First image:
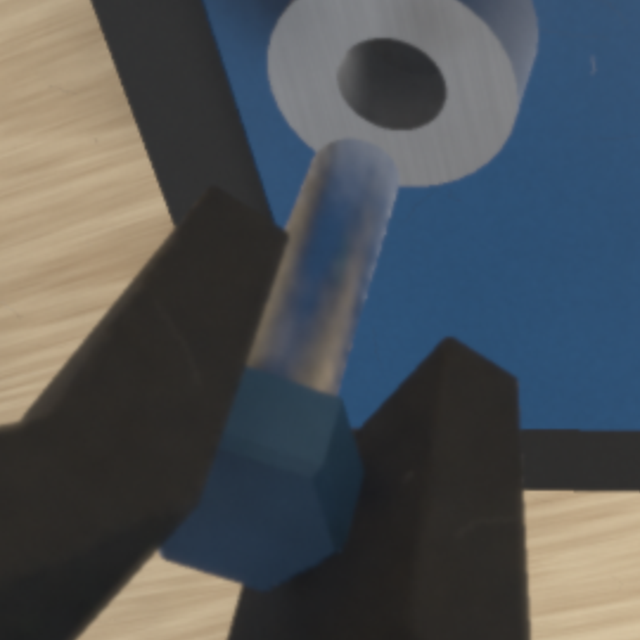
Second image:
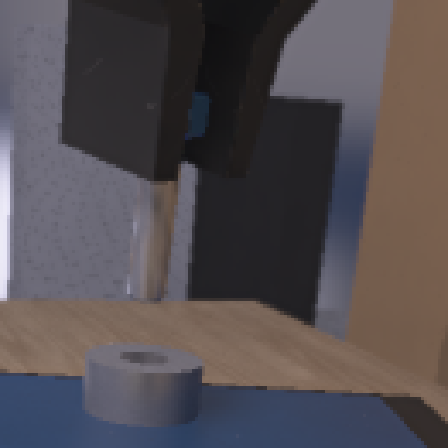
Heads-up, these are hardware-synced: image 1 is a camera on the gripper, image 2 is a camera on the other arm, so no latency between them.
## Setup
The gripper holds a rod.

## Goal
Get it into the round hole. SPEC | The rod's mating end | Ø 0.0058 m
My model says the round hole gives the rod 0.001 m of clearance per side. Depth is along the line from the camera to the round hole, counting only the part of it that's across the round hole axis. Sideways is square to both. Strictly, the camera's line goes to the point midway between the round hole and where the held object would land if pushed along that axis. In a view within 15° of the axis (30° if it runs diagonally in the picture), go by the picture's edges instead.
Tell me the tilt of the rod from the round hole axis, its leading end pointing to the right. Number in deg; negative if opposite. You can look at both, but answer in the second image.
-2.7
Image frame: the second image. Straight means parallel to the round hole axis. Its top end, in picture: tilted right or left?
right
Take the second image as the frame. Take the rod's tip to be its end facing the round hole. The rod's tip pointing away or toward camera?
away
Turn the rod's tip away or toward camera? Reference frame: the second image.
toward
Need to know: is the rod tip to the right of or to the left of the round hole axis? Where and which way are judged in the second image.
Left
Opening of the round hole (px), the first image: (391, 85)
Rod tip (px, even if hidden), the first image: (356, 170)
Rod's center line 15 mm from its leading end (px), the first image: (304, 322)
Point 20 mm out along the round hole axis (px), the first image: (304, 276)
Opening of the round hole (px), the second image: (145, 357)
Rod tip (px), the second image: (145, 298)
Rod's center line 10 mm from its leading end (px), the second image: (153, 231)
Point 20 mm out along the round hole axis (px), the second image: (155, 223)
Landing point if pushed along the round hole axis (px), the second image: (140, 357)
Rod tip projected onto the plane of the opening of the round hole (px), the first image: (392, 92)
